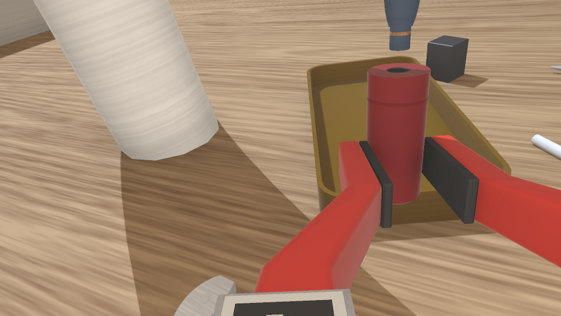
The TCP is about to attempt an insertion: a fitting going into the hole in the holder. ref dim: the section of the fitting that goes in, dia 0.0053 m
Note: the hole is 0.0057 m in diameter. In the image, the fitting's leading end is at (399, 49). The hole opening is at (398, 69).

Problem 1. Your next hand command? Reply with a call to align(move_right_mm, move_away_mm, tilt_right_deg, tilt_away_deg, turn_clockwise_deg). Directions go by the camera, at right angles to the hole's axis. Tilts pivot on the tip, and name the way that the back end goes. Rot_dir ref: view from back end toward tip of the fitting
align(0.0, 0.0, 0, 0, 0)

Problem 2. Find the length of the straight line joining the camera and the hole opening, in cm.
11.0 cm

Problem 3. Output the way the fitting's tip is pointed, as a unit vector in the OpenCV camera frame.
[0.09, 0.90, 0.43]

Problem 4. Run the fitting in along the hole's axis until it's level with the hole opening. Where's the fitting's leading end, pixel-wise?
(398, 69)

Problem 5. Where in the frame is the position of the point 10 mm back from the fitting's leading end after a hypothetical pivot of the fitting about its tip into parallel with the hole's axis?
(401, 8)
